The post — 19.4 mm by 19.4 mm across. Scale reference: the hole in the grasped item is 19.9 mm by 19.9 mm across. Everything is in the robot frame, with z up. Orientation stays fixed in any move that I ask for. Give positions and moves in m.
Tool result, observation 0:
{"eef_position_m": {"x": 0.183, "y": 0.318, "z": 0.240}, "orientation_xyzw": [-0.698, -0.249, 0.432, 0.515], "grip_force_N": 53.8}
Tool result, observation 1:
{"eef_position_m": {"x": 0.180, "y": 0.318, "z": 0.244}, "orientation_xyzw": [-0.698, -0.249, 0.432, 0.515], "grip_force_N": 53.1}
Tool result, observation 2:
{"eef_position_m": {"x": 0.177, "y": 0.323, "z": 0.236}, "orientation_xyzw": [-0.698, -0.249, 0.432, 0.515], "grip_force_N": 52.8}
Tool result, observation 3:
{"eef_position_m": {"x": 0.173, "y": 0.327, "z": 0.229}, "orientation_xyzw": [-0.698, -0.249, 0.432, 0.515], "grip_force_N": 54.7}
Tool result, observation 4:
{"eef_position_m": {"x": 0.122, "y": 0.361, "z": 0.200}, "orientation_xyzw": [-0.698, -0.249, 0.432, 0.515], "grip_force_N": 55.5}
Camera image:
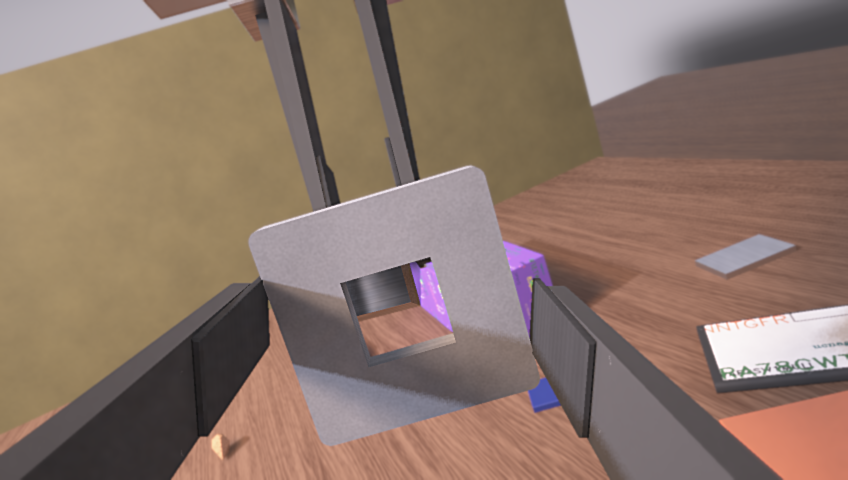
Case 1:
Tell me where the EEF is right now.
{"x": 0.122, "y": 0.361, "z": 0.200}
